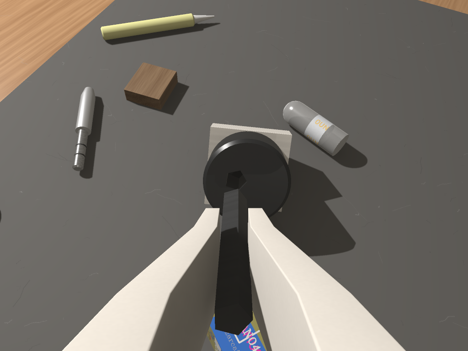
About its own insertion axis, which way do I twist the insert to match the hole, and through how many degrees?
Clockwise, through 5 degrees.

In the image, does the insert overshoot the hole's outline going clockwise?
No.

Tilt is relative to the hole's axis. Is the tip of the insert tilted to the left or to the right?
The tip is tilted to the left.

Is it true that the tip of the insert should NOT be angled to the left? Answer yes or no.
yes

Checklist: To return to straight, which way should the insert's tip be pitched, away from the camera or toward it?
The tip should be pitched 6° away from the camera.

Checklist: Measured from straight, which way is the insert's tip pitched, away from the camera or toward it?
The tip is pitched 6° toward the camera.

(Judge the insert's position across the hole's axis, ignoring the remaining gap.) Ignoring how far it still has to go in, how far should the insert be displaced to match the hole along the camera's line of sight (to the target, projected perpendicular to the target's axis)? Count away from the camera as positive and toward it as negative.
+4.3 mm

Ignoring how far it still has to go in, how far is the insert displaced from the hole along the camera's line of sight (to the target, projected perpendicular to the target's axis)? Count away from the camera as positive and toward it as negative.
-4.3 mm

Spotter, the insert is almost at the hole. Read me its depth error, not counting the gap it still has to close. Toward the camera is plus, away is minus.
+4.3 mm
